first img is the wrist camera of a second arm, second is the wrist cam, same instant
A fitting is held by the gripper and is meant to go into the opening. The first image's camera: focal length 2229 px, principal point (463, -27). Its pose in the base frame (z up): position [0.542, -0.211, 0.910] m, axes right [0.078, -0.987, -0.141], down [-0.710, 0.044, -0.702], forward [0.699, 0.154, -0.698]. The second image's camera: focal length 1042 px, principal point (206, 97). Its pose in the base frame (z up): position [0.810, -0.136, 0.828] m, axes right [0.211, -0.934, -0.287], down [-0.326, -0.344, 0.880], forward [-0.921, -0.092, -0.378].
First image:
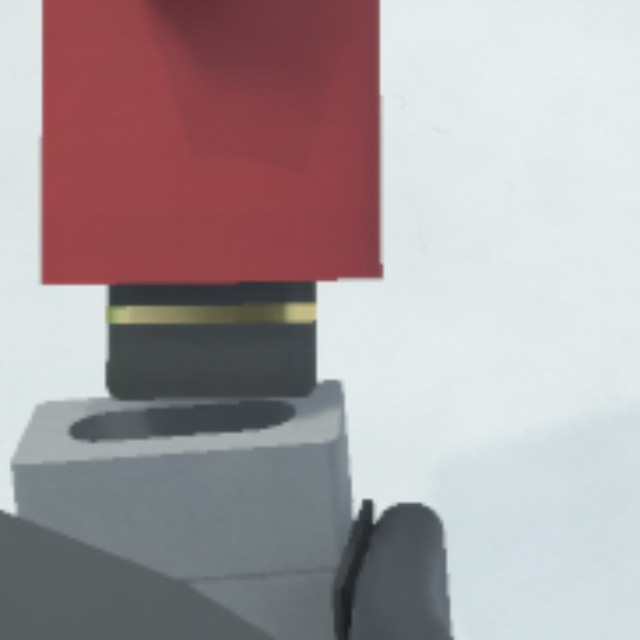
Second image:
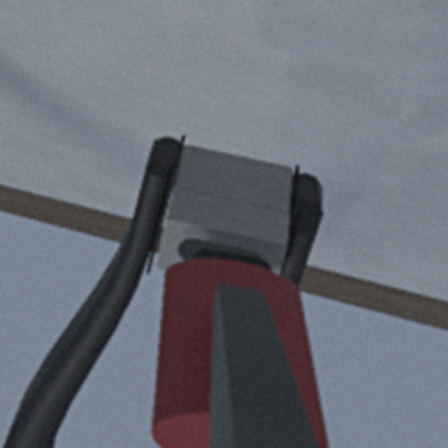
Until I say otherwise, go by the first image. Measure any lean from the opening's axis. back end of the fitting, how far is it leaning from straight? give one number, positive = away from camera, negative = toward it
+16°

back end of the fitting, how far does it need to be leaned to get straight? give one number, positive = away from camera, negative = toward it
-16°

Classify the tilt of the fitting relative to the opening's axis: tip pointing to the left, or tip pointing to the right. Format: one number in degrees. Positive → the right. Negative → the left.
-5

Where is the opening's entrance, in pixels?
(182, 420)

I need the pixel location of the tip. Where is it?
(211, 397)

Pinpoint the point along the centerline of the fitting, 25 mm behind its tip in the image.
(211, 40)

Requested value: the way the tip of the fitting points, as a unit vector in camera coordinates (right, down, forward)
[0.02, 0.99, -0.12]

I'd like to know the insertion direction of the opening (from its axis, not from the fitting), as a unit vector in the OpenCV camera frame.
[0.07, 0.98, 0.17]

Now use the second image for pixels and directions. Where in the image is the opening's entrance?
(220, 256)

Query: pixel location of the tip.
(231, 264)

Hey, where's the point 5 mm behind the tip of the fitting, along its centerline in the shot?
(232, 277)

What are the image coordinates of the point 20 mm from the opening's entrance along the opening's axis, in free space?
(208, 336)

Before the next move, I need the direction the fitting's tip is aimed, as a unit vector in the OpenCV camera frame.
[0.00, -0.28, 0.96]

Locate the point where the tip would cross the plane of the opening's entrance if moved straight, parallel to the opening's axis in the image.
(232, 259)

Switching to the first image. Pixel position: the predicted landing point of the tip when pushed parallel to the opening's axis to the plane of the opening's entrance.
(213, 418)

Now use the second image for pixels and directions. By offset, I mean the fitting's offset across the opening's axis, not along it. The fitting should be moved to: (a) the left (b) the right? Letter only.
a

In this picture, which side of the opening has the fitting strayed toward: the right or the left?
It has strayed toward the right.
